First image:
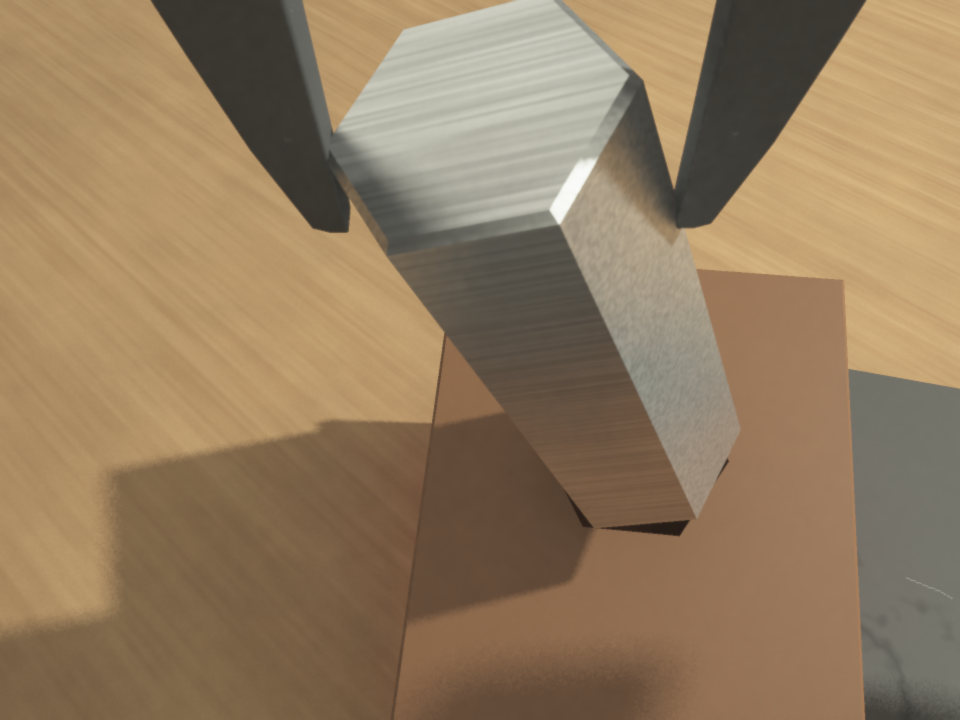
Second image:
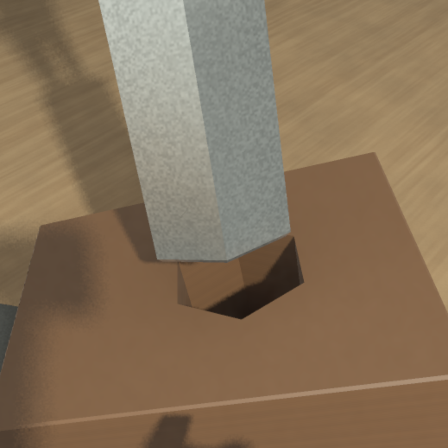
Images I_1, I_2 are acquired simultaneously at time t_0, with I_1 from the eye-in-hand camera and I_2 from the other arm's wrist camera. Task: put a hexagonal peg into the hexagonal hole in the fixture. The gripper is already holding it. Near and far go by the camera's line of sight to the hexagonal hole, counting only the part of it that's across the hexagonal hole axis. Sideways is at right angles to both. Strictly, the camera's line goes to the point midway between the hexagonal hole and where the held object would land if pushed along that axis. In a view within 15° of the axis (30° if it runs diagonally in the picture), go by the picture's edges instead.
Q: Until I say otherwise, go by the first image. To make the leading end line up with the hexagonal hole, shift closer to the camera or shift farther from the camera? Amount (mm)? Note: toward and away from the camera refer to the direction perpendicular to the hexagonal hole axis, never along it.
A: 2.5 mm farther

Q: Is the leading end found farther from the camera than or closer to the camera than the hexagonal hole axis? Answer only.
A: closer

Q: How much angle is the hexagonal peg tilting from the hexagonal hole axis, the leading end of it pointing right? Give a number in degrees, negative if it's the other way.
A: +17.1

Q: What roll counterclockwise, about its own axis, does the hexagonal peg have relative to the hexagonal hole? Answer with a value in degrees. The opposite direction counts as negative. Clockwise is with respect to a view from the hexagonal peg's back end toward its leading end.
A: +5.9
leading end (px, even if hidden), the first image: [640, 443]
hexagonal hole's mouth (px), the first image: [634, 452]
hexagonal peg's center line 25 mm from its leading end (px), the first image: [614, 392]
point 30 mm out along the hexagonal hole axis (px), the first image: [651, 400]
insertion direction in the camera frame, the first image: [0.04, 0.41, 0.91]
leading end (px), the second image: [219, 236]
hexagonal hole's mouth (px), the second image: [236, 269]
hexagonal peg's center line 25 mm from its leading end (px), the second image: [204, 147]
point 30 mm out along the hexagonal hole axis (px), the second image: [217, 183]
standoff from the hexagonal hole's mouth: 13.0 mm
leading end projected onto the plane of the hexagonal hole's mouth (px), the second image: [227, 271]
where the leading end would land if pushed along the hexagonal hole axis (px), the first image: [634, 463]

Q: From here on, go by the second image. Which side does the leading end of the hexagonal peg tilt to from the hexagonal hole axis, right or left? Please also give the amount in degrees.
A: 3.0 degrees left
